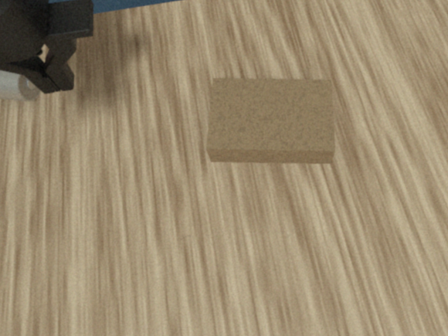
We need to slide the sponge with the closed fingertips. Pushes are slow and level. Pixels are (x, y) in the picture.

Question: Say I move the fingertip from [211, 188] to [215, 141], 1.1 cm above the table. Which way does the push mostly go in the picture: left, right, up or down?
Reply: up

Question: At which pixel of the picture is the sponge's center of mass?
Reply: [271, 120]

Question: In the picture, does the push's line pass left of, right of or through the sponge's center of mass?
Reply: Left of it

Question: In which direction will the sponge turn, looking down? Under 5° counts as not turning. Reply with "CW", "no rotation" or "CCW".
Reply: CW
